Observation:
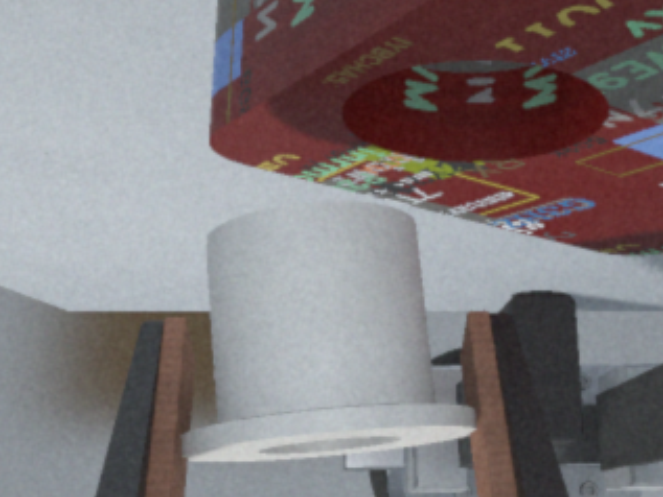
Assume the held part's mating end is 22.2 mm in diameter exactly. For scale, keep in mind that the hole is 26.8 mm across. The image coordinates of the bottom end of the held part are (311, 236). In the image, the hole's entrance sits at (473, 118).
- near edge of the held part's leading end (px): (302, 202)
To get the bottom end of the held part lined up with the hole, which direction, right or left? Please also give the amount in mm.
right, 16.3 mm
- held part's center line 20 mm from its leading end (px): (328, 424)
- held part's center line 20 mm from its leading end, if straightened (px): (302, 425)
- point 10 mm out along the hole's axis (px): (471, 213)
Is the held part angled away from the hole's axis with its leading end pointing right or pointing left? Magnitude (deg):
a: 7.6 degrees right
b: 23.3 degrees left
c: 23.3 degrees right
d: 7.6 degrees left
d
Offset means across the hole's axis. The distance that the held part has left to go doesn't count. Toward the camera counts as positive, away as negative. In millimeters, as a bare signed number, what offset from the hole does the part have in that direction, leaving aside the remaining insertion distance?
-5.1
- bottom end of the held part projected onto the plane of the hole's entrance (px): (316, 132)
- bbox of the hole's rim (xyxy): [341, 60, 609, 162]
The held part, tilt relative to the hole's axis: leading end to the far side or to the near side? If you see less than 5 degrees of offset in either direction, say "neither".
neither
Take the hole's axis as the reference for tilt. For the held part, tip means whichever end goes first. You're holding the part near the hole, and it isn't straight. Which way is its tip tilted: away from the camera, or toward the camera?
away
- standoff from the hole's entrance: 11.5 mm
